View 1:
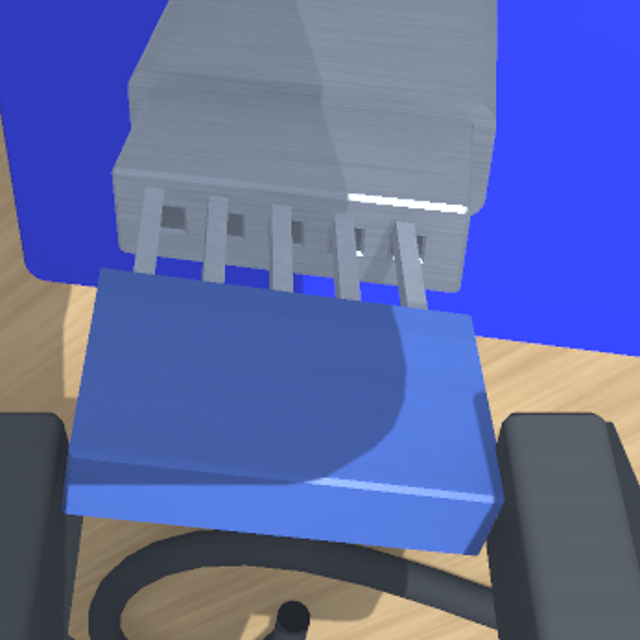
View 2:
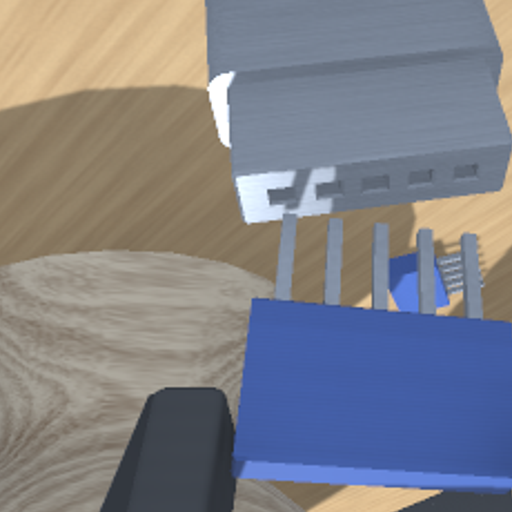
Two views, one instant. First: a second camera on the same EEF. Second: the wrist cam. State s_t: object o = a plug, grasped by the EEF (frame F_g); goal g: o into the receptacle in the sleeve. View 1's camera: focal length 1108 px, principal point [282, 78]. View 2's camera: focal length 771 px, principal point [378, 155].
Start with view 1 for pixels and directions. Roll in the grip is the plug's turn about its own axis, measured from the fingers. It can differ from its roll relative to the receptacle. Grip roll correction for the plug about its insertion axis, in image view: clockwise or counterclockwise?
counterclockwise

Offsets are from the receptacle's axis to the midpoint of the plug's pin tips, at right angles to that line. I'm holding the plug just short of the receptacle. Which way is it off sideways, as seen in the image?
Left.

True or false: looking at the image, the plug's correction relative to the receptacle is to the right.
True

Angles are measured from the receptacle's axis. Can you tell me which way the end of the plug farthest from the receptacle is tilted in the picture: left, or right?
Right

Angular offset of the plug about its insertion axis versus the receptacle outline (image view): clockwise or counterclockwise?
clockwise

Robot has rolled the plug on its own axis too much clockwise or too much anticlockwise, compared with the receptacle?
clockwise

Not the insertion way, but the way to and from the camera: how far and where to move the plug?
4.5 mm farther from the camera

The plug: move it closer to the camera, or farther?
Farther

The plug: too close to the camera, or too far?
Too close
